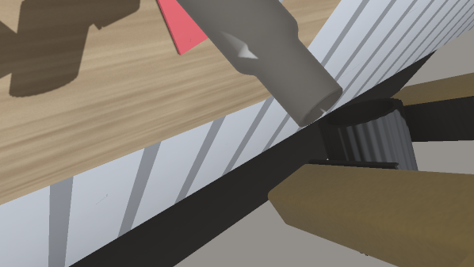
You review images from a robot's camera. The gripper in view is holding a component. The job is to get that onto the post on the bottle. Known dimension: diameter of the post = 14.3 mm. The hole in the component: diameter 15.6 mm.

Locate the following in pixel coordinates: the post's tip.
[321, 108]
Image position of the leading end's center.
[359, 112]
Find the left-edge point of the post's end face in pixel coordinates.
[300, 127]
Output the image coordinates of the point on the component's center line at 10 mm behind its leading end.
[370, 153]
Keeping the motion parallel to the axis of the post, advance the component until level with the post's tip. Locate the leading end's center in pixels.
[334, 83]
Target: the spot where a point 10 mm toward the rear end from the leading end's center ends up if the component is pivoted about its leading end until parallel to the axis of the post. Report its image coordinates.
[389, 146]
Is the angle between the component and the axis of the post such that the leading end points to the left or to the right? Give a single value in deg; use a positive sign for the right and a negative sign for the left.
25
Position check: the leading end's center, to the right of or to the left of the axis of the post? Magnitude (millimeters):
right, 6.1 mm
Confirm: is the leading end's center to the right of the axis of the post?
yes
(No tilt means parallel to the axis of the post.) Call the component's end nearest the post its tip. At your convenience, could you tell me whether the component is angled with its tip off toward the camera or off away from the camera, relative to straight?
Toward
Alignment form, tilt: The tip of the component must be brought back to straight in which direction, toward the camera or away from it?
The tip must be brought back 25° away from the camera.
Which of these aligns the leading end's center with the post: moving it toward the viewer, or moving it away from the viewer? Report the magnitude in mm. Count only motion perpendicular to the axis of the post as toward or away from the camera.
away, 11.1 mm
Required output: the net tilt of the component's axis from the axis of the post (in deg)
35°
